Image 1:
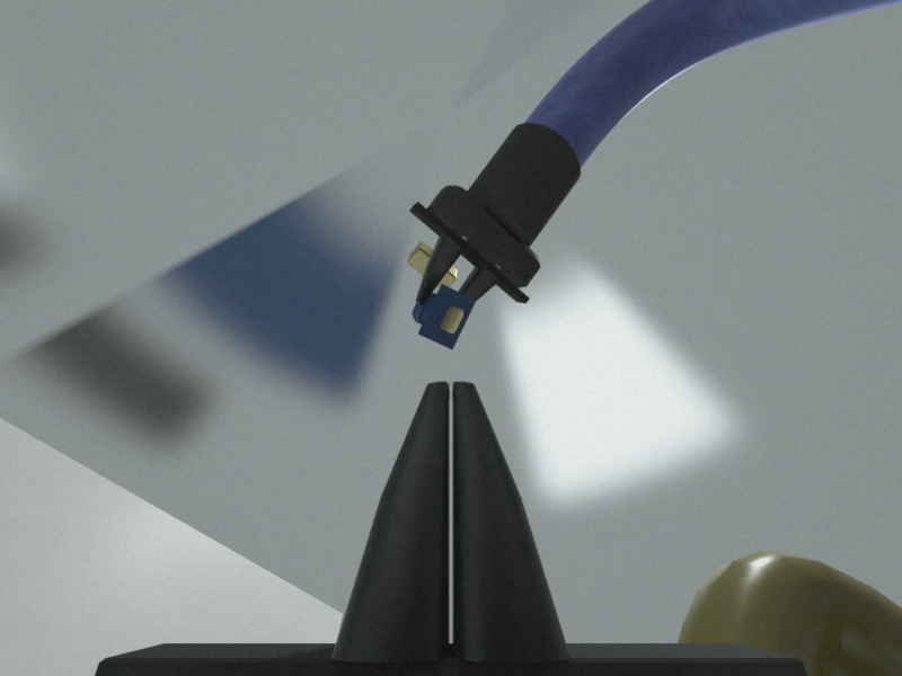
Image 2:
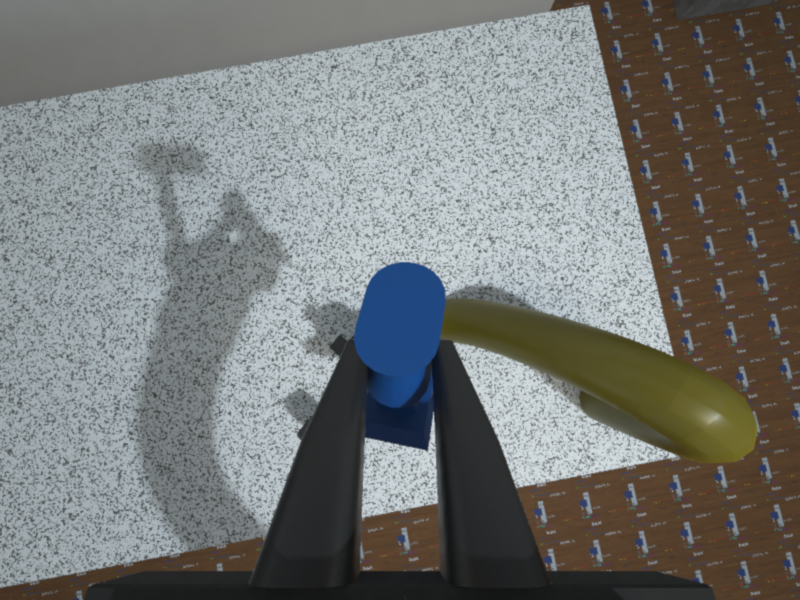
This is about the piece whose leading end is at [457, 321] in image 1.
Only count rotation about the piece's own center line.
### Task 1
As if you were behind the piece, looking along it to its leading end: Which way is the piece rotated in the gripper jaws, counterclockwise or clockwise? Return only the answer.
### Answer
Clockwise
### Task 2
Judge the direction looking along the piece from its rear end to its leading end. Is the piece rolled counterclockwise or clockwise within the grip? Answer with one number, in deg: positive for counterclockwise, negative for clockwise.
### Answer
-11.1
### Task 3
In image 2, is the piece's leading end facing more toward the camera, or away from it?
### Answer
Away
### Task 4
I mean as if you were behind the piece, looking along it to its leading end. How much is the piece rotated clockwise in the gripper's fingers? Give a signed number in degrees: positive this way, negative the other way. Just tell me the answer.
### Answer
11.1
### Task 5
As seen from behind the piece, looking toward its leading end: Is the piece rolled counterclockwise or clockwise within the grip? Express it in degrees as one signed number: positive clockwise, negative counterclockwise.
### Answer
11.1
